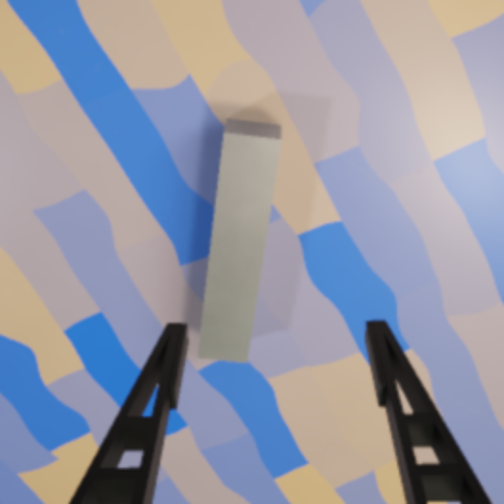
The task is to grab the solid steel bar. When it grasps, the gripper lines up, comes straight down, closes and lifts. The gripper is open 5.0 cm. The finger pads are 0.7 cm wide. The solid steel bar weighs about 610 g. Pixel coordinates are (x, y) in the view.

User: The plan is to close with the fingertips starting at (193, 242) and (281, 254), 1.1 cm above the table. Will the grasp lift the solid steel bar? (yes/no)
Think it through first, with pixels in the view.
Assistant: Way in: clear.
The fingers overlap it by 0.7 cm from their tips.
Width at the pads: 2.9 cm
Once gripped, the pads press on it head-on.
Weight: about 610 g
Center of mass: (237, 246), 0.0 cm horizontally from the middle of where it's gripped
The pads can hold that.
Answer: yes
